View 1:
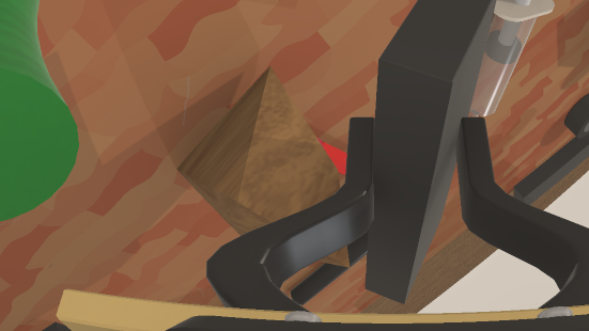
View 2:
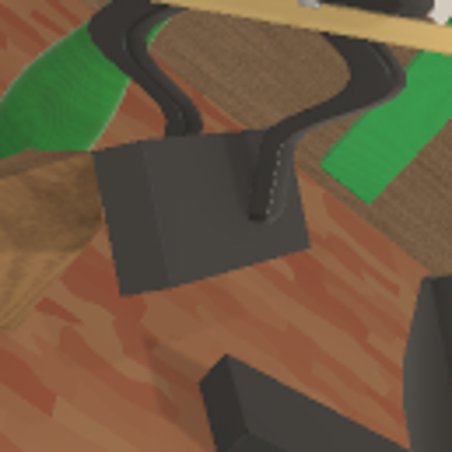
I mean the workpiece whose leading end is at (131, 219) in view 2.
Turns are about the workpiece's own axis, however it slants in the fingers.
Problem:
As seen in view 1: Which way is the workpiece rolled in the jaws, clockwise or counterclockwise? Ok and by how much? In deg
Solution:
Clockwise, 22°
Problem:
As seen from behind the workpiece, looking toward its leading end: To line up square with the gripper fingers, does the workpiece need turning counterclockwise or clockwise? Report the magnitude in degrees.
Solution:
Counterclockwise, 22°
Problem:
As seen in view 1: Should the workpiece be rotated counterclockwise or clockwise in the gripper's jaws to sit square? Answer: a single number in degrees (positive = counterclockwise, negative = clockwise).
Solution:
22
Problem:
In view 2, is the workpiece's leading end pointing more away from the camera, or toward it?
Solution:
Toward
